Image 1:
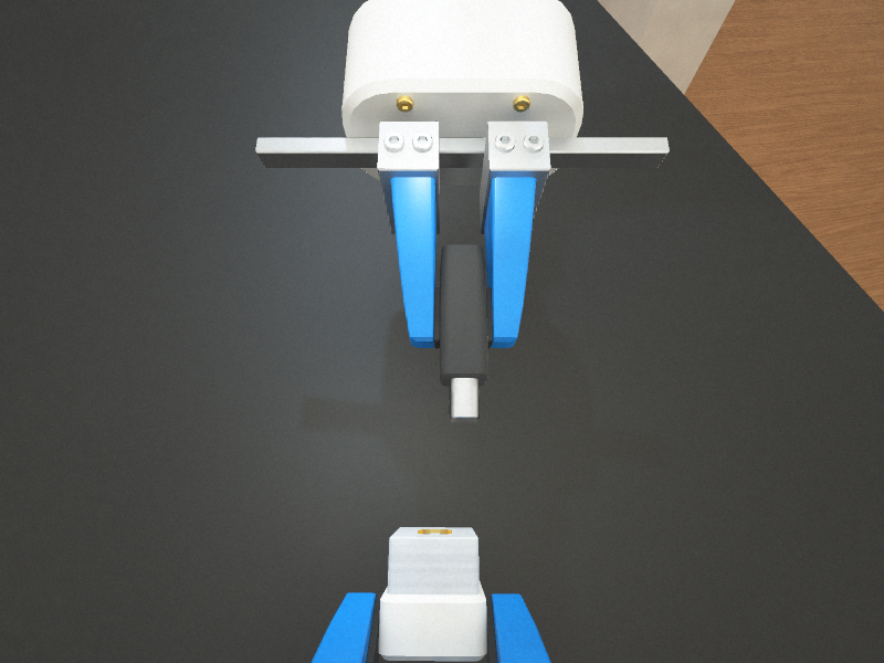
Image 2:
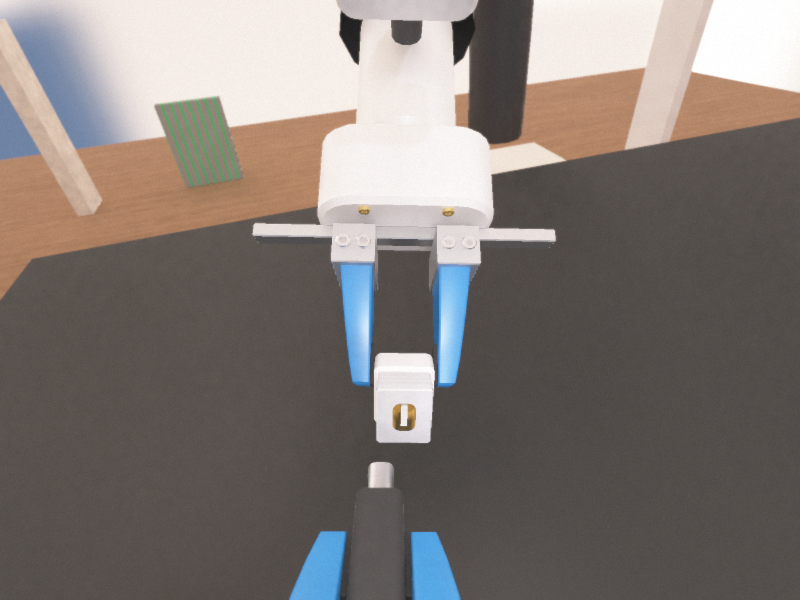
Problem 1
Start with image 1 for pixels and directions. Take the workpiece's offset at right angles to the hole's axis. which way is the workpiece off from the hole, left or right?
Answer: right

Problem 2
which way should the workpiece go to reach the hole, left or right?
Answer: left
